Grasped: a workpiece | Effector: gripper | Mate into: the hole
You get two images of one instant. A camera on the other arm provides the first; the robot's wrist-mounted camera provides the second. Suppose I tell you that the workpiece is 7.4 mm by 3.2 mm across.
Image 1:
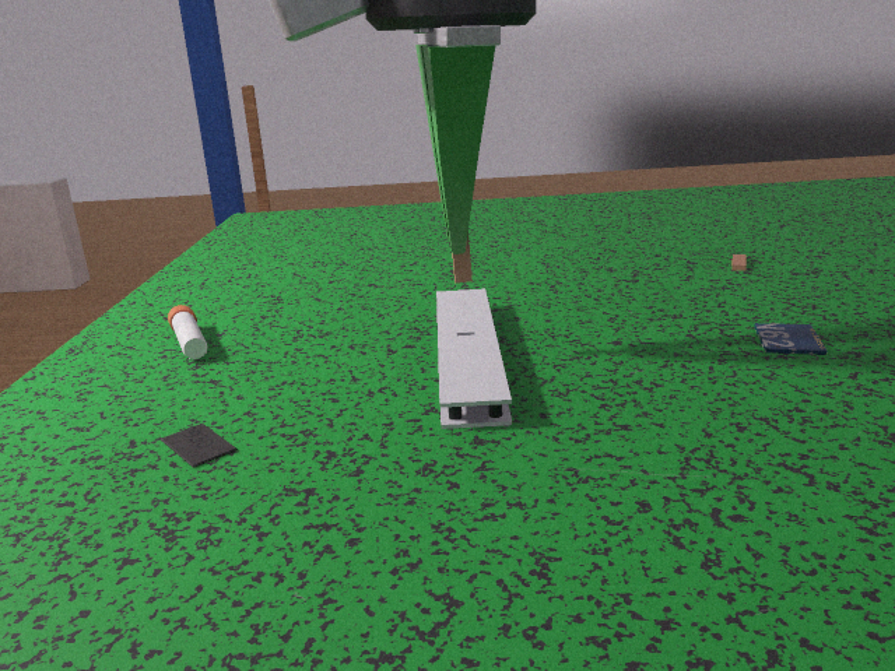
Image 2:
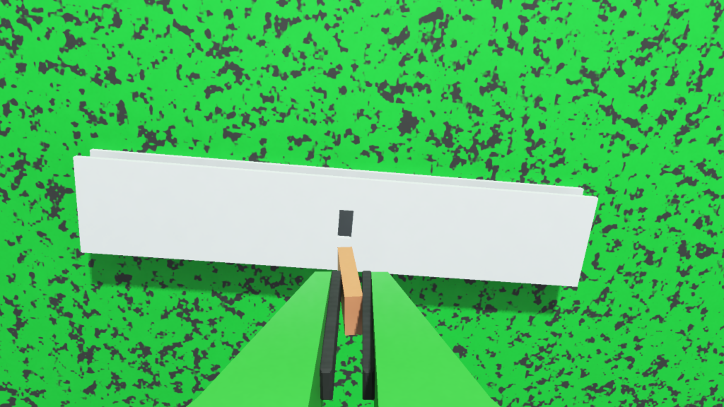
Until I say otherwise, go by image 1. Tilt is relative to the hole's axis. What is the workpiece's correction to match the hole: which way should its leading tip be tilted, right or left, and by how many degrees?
Left, 2 degrees
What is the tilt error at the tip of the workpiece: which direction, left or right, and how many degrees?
Right, 2°
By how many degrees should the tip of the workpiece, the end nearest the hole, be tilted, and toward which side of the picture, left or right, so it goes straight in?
2° to the left
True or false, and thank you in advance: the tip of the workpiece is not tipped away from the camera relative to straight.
True
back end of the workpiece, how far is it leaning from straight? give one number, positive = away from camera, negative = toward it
+4°
